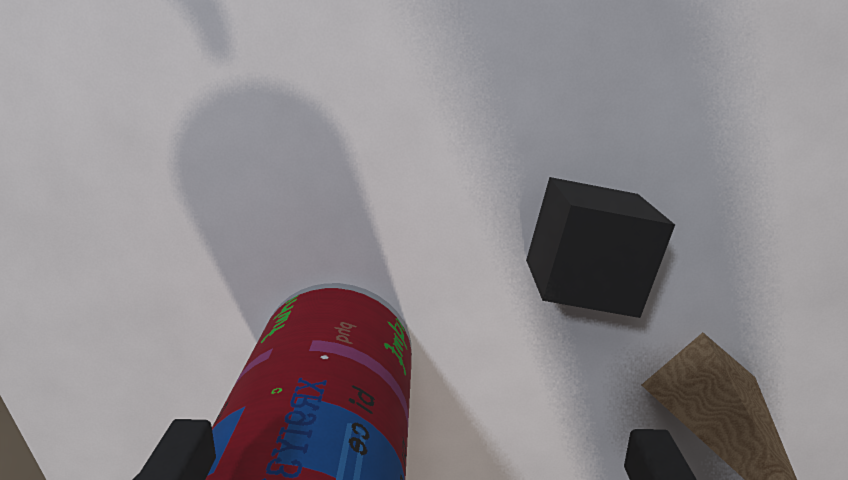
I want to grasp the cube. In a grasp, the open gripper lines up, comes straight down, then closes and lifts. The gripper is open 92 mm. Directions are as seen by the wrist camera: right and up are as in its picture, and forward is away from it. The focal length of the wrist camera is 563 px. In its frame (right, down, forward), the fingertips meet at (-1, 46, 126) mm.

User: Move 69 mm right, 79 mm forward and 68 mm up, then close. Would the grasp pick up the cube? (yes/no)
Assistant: no
